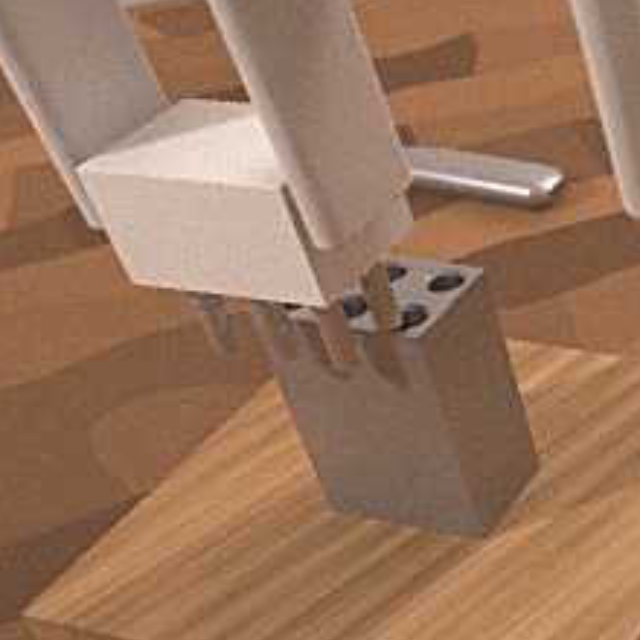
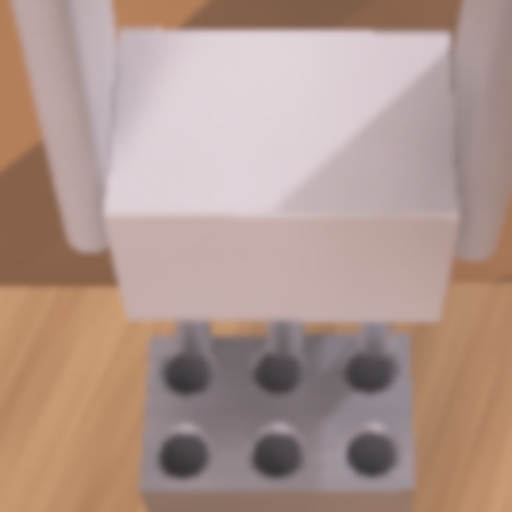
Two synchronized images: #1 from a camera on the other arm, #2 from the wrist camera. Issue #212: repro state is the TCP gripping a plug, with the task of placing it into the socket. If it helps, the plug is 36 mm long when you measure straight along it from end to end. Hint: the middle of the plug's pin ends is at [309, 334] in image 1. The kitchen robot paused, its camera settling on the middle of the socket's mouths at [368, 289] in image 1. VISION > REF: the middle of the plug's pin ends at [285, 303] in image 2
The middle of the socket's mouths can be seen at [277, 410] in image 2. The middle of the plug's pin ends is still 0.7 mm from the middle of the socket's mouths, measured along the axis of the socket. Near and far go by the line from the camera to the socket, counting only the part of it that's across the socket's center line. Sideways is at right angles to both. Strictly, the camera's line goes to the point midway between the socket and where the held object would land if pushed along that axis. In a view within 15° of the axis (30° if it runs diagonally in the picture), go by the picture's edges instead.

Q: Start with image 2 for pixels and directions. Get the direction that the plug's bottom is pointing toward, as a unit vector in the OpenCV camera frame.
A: [0.00, 0.40, 0.92]

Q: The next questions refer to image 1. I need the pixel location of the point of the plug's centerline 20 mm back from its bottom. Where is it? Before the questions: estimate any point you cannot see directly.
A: [266, 230]

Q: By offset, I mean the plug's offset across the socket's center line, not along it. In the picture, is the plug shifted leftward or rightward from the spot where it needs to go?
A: It's shifted leftward.

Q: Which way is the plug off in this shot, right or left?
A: It's off to the left.

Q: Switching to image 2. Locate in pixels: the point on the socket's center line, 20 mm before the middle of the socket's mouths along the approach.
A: [269, 326]

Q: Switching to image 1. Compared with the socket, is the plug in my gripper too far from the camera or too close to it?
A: It's too close to the camera.

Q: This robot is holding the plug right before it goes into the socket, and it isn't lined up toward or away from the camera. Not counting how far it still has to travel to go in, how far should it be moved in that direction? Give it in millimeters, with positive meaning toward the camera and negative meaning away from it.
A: -10.7 mm

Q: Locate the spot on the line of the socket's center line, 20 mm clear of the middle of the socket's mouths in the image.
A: [333, 189]

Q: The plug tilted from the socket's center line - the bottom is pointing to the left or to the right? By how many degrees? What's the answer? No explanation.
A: 1 degree right

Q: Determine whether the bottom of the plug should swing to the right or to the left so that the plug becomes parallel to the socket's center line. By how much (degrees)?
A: 1 degree left

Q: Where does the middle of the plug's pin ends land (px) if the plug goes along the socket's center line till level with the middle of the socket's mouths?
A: [311, 337]

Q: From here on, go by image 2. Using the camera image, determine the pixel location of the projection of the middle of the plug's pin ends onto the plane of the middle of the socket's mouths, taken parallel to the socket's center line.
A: [285, 305]

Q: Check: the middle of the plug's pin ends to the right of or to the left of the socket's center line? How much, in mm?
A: 2.2 mm right

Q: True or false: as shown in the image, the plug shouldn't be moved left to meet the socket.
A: False
